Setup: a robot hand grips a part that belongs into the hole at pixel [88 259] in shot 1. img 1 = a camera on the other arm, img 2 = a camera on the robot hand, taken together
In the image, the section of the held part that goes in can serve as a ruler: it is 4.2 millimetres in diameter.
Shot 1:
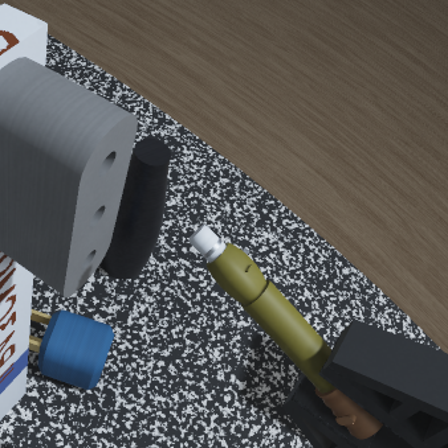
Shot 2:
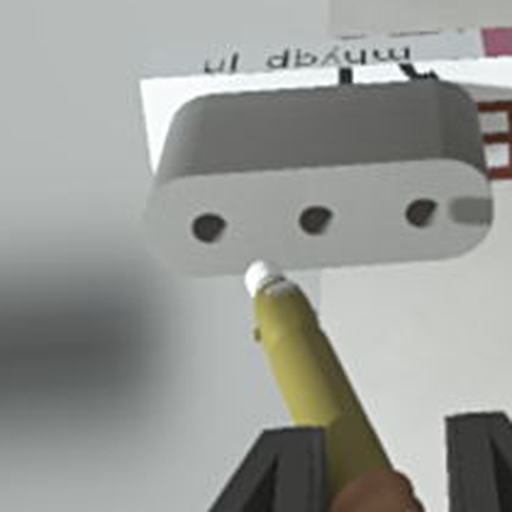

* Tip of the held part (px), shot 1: [196, 232]
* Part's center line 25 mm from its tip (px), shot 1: [291, 332]
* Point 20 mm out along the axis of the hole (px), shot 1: [170, 317]
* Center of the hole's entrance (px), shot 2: [422, 213]
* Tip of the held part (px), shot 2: [262, 273]
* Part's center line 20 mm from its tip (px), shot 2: [313, 382]
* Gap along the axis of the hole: 16.6 mm
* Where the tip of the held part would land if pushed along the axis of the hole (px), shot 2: [272, 191]
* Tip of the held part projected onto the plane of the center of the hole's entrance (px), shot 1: [117, 181]
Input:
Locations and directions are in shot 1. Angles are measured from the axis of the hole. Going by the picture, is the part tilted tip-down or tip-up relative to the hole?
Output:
tip-up
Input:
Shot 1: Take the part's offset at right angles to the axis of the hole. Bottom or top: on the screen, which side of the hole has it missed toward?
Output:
top
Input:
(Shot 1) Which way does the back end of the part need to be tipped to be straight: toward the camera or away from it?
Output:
The back end needs to be tipped toward the camera.
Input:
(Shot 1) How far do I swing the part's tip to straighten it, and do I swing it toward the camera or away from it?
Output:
17°, away from the camera
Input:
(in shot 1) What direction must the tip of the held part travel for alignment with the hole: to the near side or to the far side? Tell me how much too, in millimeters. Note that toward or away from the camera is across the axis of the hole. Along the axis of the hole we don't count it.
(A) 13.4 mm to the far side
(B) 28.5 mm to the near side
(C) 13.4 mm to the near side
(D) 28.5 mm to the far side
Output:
A
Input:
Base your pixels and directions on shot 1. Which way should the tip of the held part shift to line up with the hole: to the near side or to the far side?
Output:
Far side
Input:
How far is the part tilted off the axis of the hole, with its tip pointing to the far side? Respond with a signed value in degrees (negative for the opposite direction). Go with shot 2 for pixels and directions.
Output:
3
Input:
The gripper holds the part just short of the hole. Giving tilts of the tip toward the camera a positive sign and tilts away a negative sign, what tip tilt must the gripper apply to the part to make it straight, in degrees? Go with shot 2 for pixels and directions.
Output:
+3°
